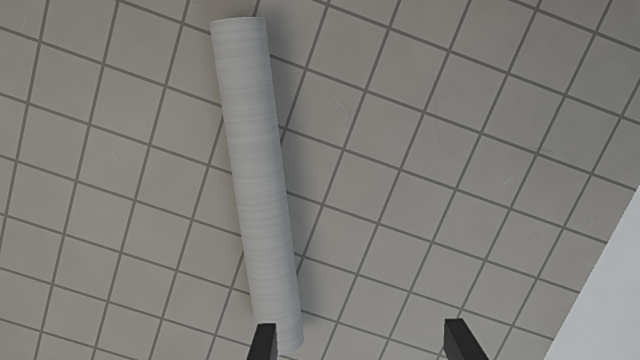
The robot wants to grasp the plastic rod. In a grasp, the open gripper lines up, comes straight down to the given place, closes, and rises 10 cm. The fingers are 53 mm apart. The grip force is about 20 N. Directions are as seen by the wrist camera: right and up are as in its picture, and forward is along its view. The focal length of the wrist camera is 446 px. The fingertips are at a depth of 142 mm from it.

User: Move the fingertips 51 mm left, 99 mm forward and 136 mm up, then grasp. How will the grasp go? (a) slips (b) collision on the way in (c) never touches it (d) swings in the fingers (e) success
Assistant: e
